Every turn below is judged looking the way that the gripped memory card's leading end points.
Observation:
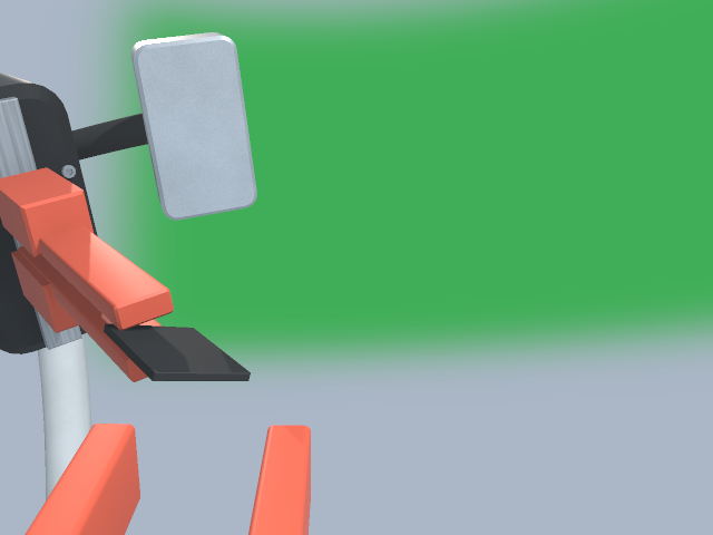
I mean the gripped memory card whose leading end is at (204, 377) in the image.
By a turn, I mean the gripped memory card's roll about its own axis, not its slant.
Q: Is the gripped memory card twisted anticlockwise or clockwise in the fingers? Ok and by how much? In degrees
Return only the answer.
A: anticlockwise, 23.9°
